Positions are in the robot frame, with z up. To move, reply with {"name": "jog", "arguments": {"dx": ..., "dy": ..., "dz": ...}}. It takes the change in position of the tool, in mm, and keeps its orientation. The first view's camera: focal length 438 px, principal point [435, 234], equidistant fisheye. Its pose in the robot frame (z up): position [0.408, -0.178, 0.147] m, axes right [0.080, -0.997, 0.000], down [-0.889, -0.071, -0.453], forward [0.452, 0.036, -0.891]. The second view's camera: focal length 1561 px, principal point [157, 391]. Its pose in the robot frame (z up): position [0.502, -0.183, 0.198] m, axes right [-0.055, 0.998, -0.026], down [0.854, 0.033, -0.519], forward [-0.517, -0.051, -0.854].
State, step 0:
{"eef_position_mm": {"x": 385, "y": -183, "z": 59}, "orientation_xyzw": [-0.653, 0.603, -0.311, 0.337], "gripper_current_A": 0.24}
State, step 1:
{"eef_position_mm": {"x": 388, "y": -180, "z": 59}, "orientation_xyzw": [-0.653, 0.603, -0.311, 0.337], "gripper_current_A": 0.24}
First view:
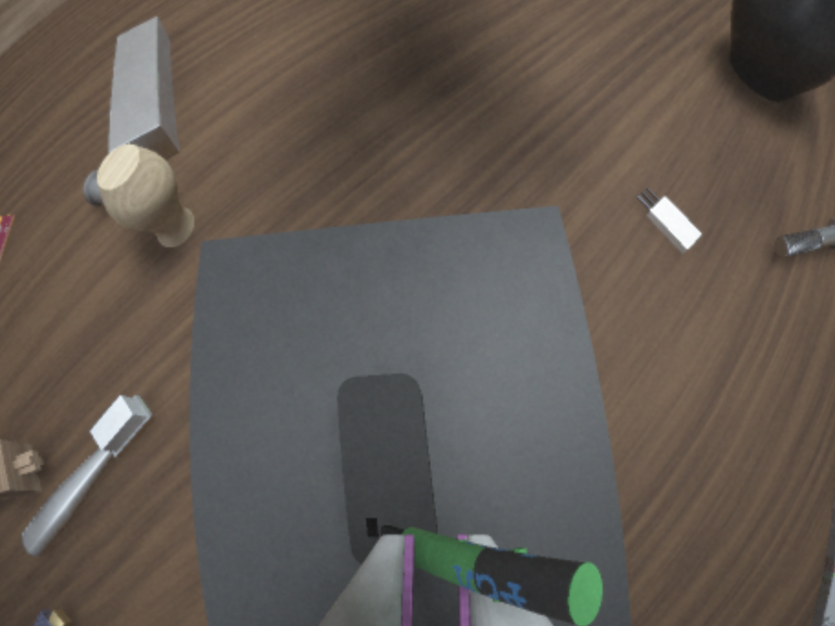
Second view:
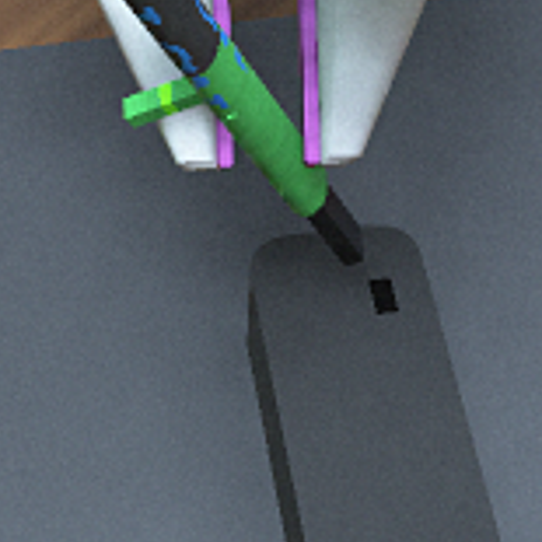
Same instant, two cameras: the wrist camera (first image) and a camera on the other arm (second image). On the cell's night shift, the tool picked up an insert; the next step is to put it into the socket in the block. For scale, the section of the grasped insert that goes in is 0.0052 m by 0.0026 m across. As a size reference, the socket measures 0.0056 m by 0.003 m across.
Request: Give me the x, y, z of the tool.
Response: {"x": 388, "y": -180, "z": 59}

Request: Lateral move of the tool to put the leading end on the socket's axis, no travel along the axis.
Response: {"name": "jog", "arguments": {"dx": -1, "dy": 5, "dz": 0}}

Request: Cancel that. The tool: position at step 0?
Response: {"x": 385, "y": -183, "z": 59}

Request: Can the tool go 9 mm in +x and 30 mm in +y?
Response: {"name": "jog", "arguments": {"dx": 9, "dy": 30, "dz": 0}}
